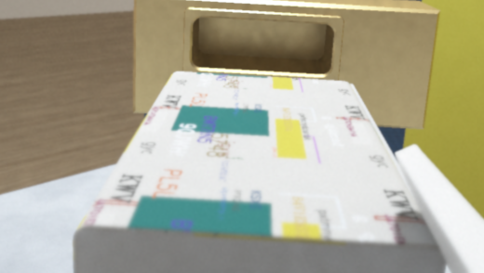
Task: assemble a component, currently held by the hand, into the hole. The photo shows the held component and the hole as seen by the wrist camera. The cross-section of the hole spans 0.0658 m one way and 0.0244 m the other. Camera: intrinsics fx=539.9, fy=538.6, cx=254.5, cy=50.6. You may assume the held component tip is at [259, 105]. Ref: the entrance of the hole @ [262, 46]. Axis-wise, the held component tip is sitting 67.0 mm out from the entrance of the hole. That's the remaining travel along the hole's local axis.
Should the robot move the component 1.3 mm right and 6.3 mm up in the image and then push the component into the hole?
Yes. It's already straight, so go ahead.
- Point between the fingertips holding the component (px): [257, 251]
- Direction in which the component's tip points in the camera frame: [0.01, -0.23, 0.97]
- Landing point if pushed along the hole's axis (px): [259, 59]
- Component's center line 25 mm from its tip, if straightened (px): [259, 132]
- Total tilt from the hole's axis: 0 degrees
